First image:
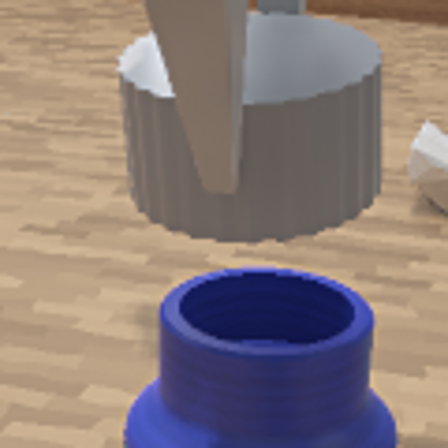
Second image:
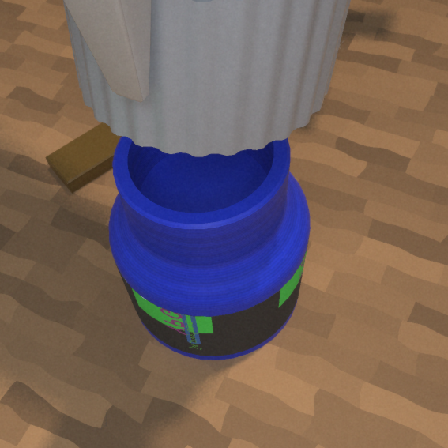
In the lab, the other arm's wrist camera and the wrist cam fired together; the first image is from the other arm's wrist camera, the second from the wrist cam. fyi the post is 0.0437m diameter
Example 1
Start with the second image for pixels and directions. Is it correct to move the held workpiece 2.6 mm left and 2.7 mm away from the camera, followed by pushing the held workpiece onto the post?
No. Swing the held workpiece's tail end 6° left and 6° toward the camera, pivoting on its lower end. Then make that move, and slide it straight on.
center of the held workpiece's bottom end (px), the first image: (255, 182)
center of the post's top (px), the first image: (267, 307)
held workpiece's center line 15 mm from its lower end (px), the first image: (252, 111)
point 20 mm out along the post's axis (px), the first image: (271, 214)
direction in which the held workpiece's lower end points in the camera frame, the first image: [0.06, 0.84, 0.54]
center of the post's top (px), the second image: (199, 152)
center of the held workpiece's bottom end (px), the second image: (203, 71)
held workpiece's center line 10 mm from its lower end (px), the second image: (204, 23)
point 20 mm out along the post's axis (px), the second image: (192, 87)
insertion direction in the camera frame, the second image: [0.12, 0.47, 0.87]
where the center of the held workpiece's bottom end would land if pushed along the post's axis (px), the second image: (210, 160)
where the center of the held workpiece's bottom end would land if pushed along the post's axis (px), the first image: (251, 303)
